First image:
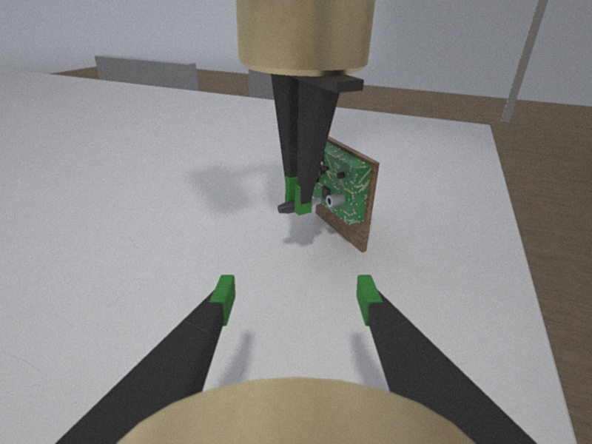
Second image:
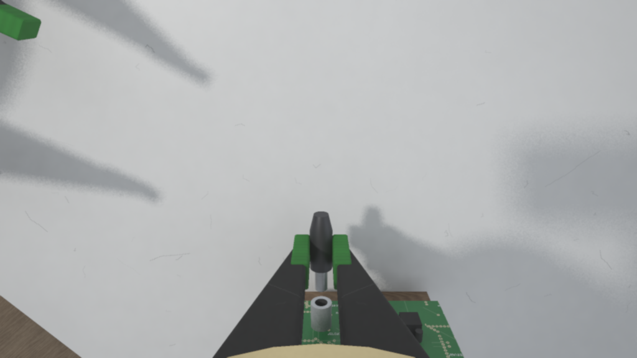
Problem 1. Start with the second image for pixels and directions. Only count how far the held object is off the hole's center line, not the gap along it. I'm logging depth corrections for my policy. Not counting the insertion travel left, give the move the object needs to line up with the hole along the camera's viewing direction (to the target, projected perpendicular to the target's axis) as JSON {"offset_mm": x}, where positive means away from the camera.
{"offset_mm": 3.1}

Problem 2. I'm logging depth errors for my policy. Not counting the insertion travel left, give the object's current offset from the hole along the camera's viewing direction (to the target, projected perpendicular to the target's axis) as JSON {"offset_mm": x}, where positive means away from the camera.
{"offset_mm": -3.1}
